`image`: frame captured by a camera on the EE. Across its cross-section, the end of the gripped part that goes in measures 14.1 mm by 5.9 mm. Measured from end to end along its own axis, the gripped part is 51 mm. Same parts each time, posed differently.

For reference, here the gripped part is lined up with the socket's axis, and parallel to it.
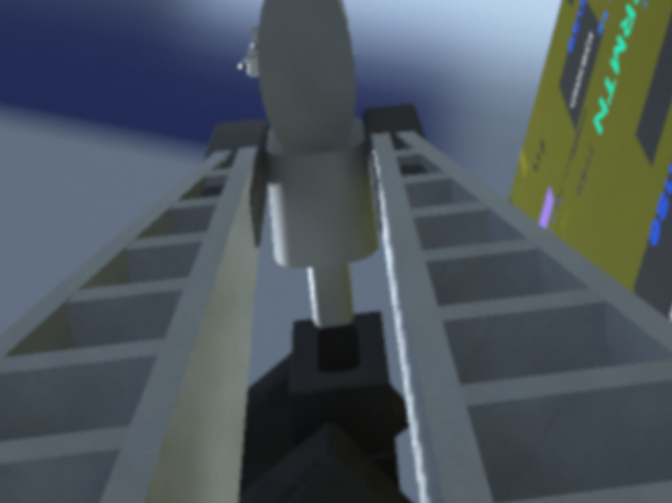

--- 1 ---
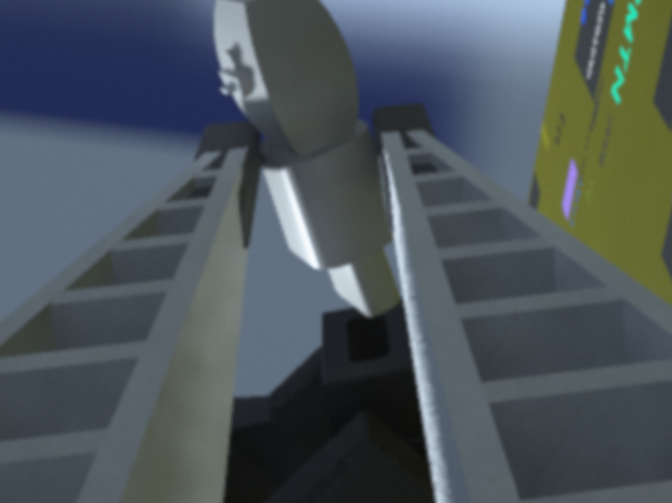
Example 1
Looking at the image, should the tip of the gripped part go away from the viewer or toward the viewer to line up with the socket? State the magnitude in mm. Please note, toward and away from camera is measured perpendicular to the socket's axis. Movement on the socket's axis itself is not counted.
Away, 1.6 mm
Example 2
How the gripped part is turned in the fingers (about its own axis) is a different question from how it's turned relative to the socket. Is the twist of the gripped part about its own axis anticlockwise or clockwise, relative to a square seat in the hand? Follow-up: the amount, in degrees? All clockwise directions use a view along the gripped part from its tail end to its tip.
Anticlockwise, 24 deg
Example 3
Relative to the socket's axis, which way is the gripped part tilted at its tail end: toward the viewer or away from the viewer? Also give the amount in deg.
Toward, 1 deg
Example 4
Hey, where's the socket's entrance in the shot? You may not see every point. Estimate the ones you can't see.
(367, 336)
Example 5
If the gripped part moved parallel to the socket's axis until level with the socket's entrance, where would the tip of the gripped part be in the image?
(376, 340)

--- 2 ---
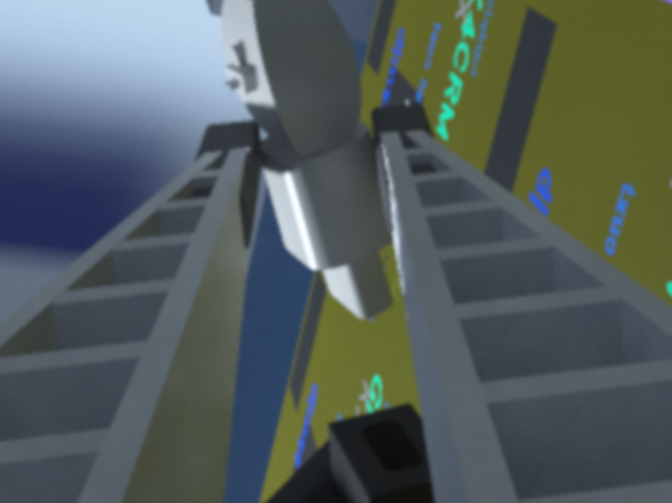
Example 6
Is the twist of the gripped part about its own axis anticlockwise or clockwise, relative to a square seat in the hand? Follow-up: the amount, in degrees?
Anticlockwise, 22 deg
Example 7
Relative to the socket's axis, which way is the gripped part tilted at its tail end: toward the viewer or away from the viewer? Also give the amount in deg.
Toward, 4 deg
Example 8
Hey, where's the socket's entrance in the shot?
(391, 444)
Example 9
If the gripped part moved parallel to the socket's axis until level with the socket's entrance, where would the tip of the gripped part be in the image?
(374, 446)

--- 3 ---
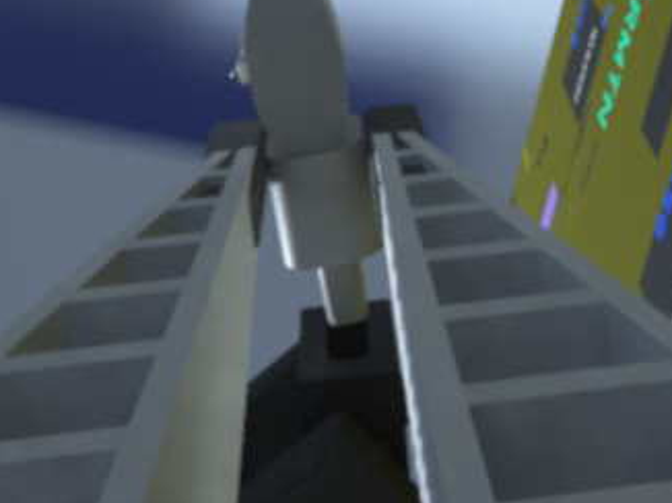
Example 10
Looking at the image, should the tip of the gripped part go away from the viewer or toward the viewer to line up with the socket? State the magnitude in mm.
Toward, 2.1 mm
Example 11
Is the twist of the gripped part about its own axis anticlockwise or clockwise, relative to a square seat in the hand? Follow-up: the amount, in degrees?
0 deg
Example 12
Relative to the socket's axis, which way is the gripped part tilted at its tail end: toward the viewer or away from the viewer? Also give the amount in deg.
0 deg
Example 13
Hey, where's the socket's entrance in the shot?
(347, 335)
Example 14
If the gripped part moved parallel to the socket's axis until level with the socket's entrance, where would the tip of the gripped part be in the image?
(350, 328)

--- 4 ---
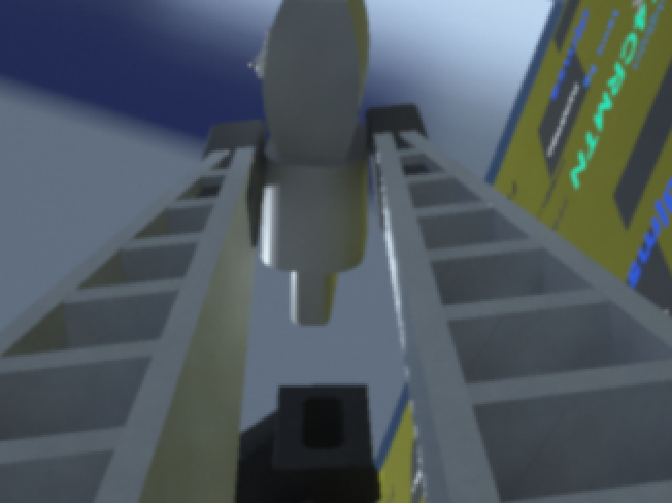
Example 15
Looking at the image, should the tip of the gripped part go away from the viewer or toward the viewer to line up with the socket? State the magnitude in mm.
Toward, 4.5 mm
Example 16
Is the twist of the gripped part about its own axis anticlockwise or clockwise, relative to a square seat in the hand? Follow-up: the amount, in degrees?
Clockwise, 8 deg
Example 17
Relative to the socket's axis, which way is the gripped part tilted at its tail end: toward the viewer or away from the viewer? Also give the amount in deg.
Toward, 7 deg
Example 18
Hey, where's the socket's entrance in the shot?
(323, 421)
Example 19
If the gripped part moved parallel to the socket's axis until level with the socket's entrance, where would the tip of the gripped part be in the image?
(313, 406)

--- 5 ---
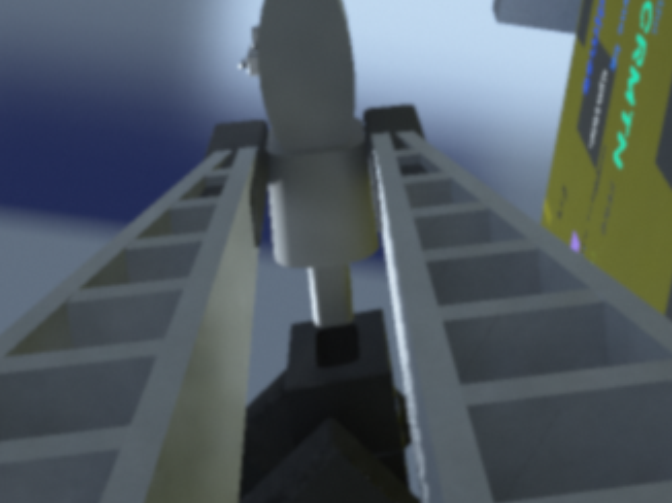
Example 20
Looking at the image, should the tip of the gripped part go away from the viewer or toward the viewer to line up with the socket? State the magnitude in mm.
Toward, 7.5 mm
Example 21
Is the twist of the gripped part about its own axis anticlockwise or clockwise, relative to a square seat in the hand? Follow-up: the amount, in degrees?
0 deg
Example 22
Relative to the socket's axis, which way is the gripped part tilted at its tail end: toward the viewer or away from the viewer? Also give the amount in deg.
Toward, 5 deg
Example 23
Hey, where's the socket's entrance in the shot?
(337, 344)
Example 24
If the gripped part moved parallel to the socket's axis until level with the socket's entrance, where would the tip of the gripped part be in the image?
(336, 324)

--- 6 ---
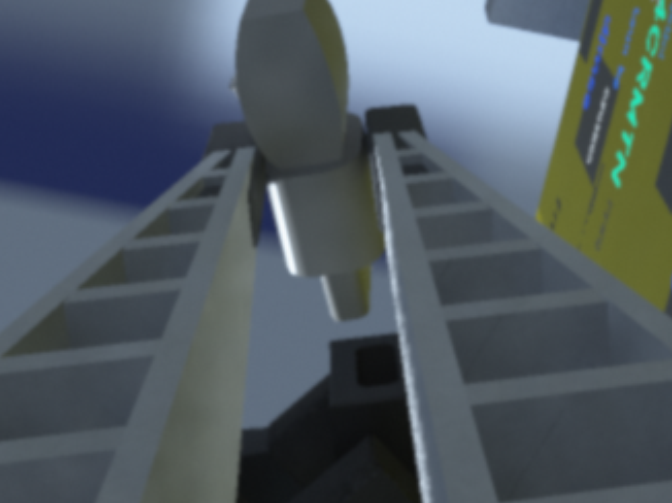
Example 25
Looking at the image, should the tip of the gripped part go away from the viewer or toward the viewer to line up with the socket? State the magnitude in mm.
Toward, 4.4 mm
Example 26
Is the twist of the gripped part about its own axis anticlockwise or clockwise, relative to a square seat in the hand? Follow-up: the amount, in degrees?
Clockwise, 6 deg
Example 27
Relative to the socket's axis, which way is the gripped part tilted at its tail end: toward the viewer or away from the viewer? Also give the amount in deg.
Toward, 14 deg
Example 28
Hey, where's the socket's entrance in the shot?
(376, 364)
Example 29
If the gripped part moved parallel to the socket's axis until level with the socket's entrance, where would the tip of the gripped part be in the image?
(359, 354)

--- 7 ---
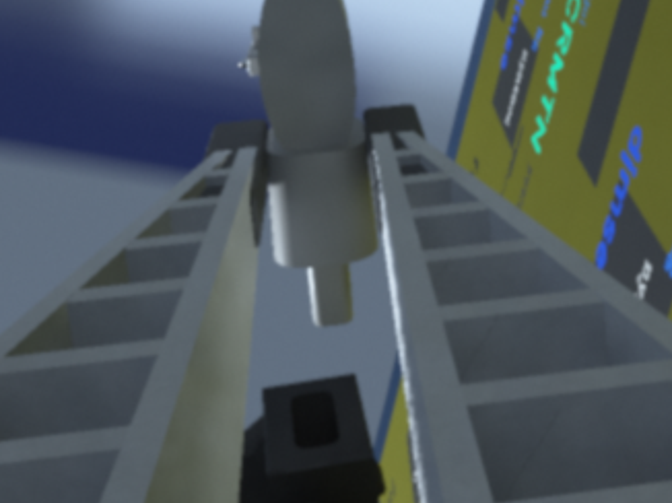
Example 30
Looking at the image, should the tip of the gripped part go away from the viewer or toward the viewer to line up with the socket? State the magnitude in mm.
Toward, 10.7 mm
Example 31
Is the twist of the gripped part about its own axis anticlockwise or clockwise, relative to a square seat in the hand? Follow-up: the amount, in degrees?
0 deg
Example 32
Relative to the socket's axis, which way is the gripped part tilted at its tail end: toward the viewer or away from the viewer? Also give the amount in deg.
0 deg
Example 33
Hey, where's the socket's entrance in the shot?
(314, 418)
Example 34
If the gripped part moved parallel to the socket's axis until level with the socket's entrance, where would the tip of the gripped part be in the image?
(340, 376)
